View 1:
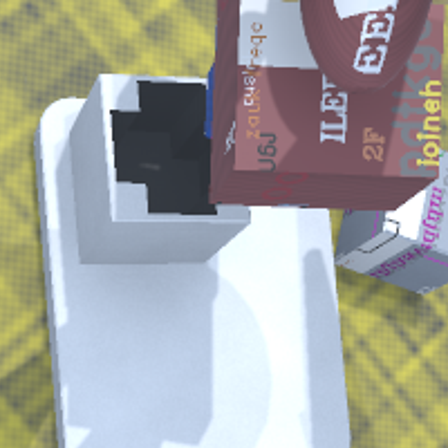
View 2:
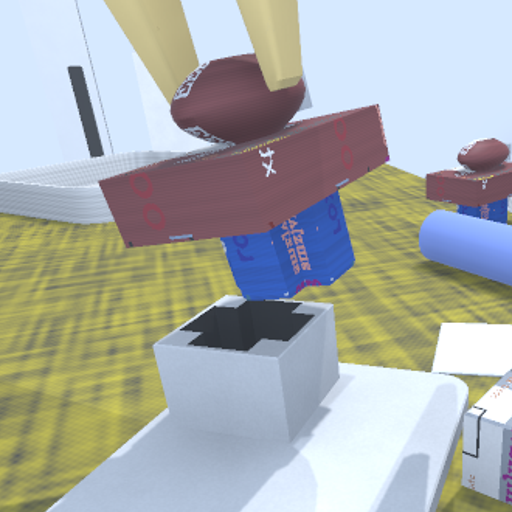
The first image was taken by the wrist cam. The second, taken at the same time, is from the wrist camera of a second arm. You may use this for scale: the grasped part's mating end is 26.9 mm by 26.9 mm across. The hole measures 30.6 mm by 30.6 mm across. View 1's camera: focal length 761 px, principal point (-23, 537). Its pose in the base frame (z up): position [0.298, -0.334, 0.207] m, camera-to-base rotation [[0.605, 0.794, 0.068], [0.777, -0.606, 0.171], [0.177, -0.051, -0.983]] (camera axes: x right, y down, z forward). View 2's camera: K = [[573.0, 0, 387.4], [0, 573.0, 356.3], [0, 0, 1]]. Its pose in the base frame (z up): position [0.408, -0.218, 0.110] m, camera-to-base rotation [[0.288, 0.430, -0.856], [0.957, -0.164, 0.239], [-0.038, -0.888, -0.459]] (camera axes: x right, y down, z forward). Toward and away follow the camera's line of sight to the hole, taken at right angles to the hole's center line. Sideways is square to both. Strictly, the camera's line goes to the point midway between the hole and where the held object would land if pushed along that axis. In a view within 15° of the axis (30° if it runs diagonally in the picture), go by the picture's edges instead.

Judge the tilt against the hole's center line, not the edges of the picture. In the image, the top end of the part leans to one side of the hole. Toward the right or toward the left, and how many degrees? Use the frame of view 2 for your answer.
Toward the left, 10°
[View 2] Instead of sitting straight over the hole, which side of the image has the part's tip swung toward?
Right
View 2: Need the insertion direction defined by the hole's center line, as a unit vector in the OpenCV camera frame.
[0.04, 0.89, 0.46]
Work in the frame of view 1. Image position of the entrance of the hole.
(177, 148)
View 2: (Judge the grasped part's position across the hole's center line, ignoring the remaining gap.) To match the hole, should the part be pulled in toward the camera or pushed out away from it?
Pushed out
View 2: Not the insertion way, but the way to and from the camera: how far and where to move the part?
6 mm farther from the camera
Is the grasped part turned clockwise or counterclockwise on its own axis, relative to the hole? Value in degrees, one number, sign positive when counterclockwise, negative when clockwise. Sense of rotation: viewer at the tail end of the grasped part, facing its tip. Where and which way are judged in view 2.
-6
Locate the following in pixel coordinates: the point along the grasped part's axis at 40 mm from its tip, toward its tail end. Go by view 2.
(244, 103)
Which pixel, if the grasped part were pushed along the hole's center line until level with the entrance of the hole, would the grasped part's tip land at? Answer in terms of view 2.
(302, 325)
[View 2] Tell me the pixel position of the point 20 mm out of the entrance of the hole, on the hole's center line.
(236, 247)
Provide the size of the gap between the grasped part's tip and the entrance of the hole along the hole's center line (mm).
13 mm
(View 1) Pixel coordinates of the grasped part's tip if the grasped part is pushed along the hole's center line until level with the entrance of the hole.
(236, 143)
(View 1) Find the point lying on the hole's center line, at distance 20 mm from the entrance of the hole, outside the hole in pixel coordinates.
(220, 92)
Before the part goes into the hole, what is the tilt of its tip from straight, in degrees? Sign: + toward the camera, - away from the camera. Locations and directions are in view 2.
+3°
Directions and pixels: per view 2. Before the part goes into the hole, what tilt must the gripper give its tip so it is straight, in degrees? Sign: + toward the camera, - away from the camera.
-3°
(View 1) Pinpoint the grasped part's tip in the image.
(266, 111)
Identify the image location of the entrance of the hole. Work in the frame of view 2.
(248, 322)
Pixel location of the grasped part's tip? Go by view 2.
(297, 278)
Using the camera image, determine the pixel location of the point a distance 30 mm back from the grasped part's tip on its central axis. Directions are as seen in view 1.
(334, 14)
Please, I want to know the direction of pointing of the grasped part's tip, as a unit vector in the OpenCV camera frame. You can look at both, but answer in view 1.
[-0.01, 0.00, 1.00]
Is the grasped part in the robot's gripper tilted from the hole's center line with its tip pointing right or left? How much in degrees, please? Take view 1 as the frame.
right, 5°
